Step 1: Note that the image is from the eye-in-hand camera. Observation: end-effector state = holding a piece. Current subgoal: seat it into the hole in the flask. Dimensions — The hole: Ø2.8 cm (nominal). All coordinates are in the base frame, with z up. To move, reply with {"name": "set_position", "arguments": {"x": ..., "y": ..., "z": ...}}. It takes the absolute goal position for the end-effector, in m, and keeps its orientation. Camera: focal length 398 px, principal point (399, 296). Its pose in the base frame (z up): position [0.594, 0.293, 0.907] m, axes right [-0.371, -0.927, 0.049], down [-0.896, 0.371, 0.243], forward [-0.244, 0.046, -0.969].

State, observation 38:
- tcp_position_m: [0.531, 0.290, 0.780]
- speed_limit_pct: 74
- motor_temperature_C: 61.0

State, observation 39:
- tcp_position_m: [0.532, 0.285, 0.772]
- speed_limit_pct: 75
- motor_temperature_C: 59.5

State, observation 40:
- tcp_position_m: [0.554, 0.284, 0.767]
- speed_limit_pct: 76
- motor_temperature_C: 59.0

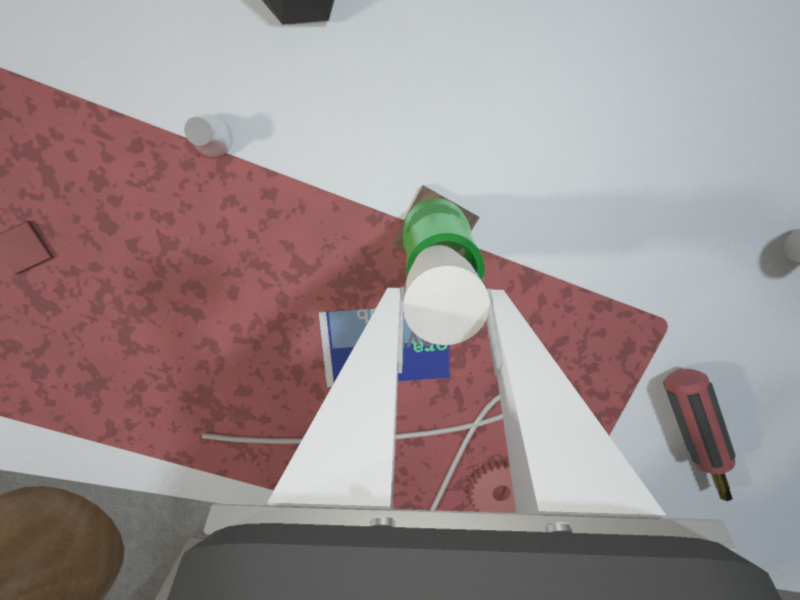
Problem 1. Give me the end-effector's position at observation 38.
[0.531, 0.290, 0.780]
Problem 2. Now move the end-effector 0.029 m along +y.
{"name": "set_position", "arguments": {"x": 0.554, "y": 0.313, "z": 0.767}}
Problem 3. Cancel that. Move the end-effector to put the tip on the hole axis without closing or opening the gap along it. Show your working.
Now at [0.554, 0.284, 0.767]
Move by [-0.003, -0.003, 0.000]
x: 0.554 - 0.003 = 0.551
y: 0.284 - 0.003 = 0.281
z: 0.767 + 0.000 = 0.767
Answer: {"name": "set_position", "arguments": {"x": 0.551, "y": 0.281, "z": 0.767}}
